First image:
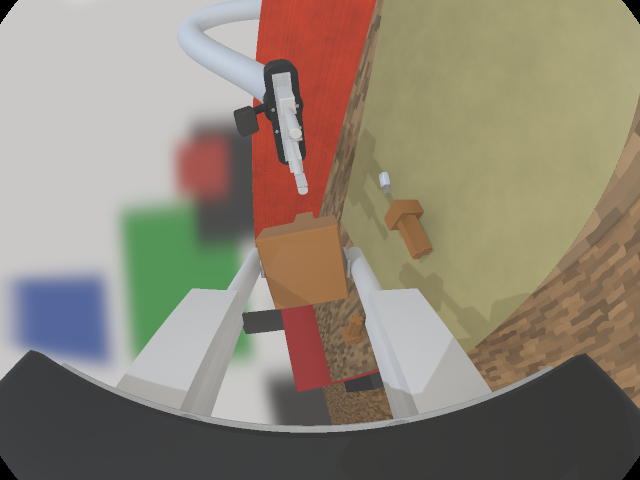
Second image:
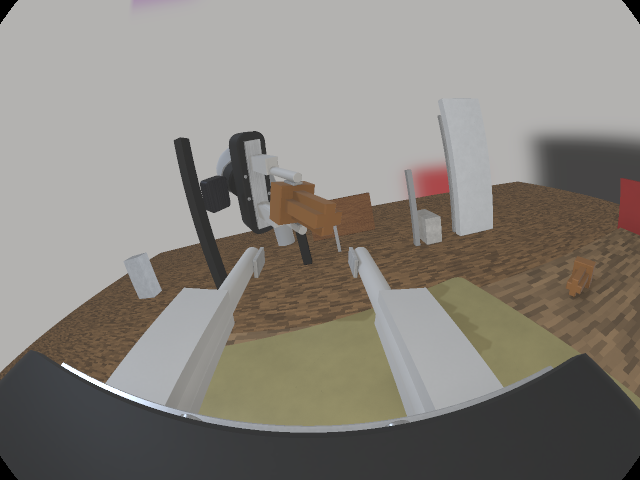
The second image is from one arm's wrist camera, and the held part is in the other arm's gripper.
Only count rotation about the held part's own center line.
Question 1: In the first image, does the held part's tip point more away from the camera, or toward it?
Away

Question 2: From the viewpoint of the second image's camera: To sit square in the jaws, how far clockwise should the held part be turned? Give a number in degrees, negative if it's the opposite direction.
-11

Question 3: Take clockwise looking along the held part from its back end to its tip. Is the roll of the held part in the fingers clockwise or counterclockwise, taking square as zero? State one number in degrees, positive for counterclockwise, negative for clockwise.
11

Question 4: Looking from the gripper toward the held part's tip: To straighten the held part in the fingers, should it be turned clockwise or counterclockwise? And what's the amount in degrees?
11° clockwise
